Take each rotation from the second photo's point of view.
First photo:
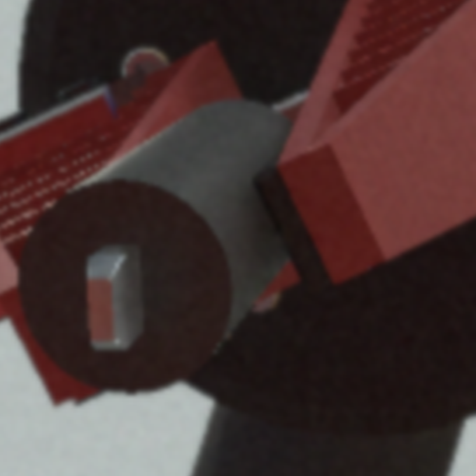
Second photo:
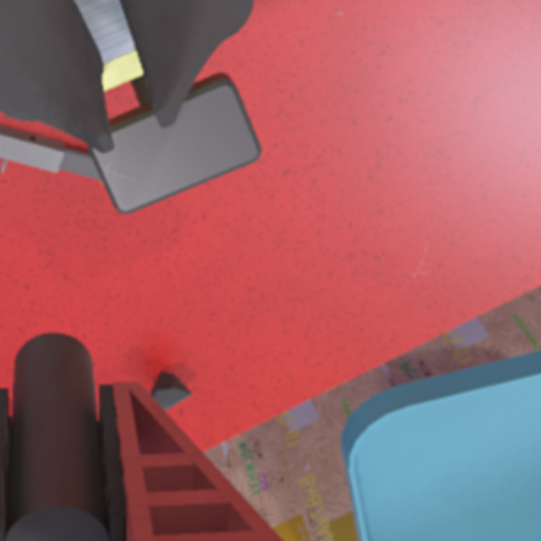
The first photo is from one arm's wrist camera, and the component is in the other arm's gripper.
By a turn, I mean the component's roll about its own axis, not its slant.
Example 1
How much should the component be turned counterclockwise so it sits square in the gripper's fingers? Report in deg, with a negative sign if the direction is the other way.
-24

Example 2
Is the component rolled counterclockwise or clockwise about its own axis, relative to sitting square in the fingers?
Counterclockwise
